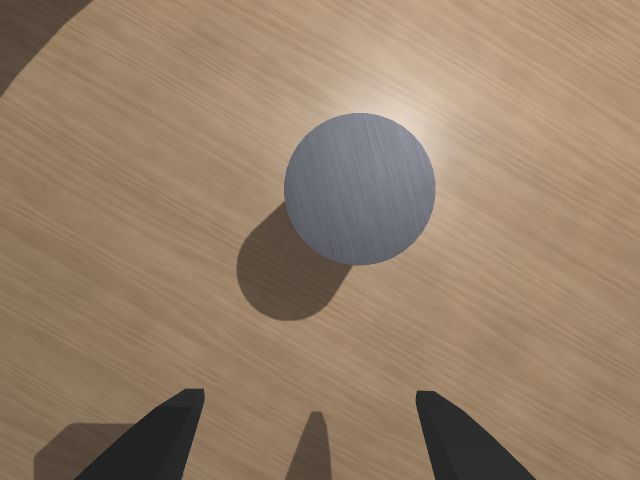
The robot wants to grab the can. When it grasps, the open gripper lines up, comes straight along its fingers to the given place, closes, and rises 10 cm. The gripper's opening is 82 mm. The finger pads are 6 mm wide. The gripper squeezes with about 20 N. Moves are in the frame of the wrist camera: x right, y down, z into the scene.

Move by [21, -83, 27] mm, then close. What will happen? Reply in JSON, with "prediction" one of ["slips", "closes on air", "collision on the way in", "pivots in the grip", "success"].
{"prediction": "success"}
